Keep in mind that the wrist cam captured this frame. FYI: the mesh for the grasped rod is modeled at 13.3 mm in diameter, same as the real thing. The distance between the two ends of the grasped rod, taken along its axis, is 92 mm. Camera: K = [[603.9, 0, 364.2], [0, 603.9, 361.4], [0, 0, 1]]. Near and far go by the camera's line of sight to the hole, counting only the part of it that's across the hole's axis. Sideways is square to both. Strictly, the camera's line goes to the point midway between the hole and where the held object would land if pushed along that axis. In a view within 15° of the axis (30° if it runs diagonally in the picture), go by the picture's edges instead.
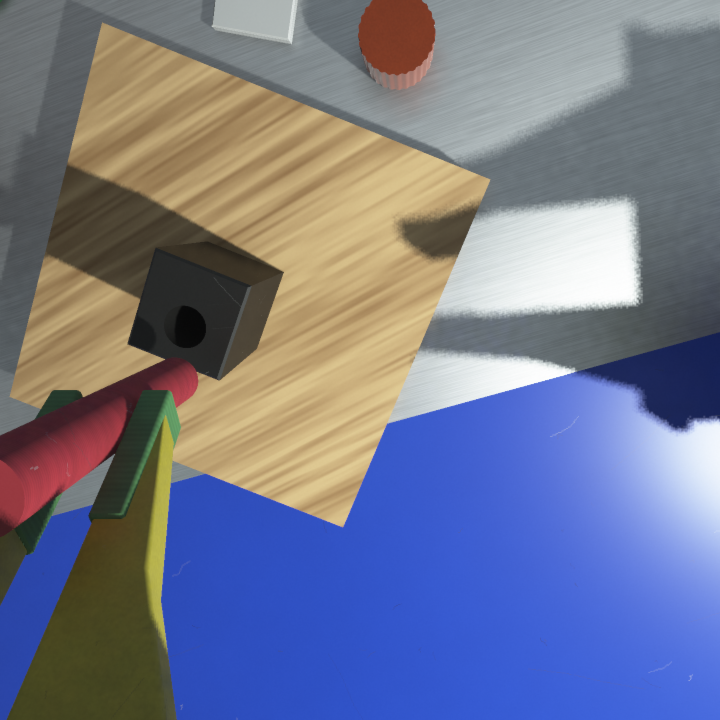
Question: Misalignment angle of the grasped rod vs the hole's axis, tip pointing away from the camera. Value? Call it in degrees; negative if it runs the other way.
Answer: 6.0
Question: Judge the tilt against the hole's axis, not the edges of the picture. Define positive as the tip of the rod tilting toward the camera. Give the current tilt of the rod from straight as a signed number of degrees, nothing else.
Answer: -6.0
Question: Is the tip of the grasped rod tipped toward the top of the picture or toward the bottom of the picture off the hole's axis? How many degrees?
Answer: Down, 1.9°
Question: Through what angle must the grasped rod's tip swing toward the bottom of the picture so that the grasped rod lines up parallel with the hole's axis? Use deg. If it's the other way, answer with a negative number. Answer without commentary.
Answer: -1.9
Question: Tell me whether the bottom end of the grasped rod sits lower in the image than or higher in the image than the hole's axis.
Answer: Lower
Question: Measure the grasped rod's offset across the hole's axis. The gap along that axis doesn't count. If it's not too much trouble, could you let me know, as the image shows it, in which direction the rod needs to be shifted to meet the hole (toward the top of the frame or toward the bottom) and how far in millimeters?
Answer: Toward the top of the frame, 12.2 mm
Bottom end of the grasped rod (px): (175, 379)
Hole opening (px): (185, 327)
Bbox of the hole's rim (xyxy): [164, 305, 206, 348]
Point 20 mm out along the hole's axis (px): (159, 339)
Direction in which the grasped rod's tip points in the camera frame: [0.00, -0.15, 0.99]
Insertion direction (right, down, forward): [0.07, -0.23, 0.97]
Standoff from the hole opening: 16.5 mm
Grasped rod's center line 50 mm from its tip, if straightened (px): (87, 441)
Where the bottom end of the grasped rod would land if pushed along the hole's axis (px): (195, 366)
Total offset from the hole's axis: 13.0 mm
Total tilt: 6.3°
